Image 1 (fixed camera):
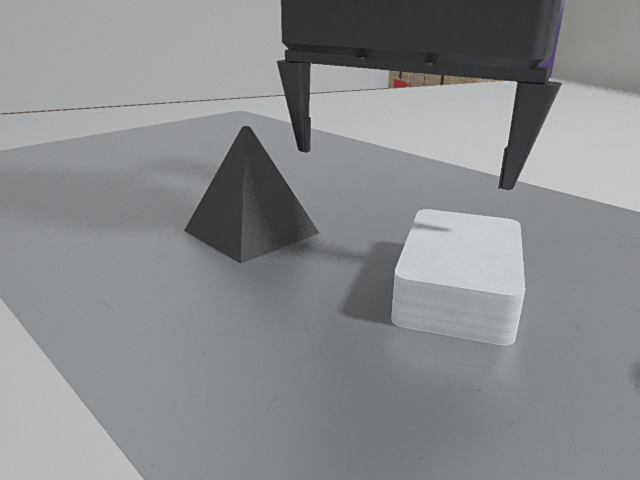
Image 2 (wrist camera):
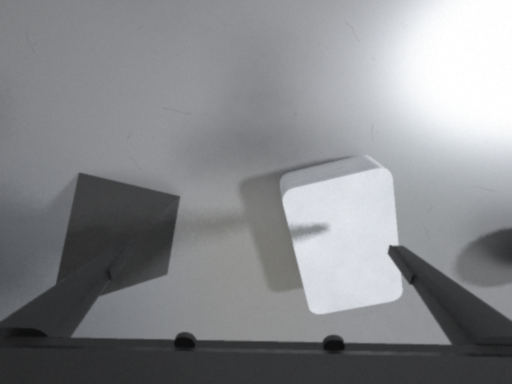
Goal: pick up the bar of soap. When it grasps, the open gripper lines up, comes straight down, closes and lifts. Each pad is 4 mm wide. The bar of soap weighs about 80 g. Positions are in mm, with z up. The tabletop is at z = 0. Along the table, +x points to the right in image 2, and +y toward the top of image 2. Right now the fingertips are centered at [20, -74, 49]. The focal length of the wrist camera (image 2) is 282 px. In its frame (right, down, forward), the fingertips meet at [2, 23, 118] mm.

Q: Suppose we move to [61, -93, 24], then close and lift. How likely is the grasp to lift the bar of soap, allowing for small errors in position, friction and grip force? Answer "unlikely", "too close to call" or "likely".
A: too close to call

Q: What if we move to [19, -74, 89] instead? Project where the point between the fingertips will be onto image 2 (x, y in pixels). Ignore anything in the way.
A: [257, 326]
